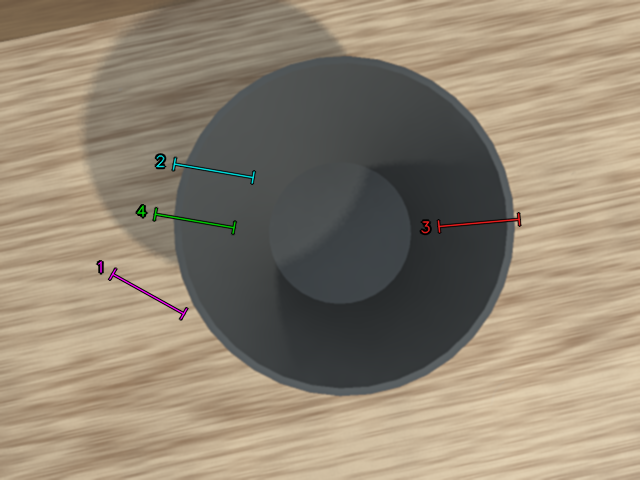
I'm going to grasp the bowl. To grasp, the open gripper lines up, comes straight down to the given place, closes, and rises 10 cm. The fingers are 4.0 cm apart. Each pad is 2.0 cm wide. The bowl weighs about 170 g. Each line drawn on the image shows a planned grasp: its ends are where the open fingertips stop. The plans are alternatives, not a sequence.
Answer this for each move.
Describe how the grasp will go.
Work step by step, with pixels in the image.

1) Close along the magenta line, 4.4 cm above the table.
Open fingertips: (112, 274) and (183, 313)
Way in: a finger hits the bowl at (196, 303).
Answer: A finger hits the bowl on the way in.

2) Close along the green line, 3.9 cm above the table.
Open fingertips: (155, 214) and (233, 227)
Way in: clear.
The fingers overlap it by 2.4 cm from their tips.
Width at the pads: 1.9 cm
Once gripped, the pads press on it about 30° from head-on.
Weight: about 170 g
Center of mass: (341, 229), 7.0 cm horizontally from the middle of where it's gripped
That's more twist than the pads can resist.
Answer: It swings in the fingers, since they grip too far from its center of mass.
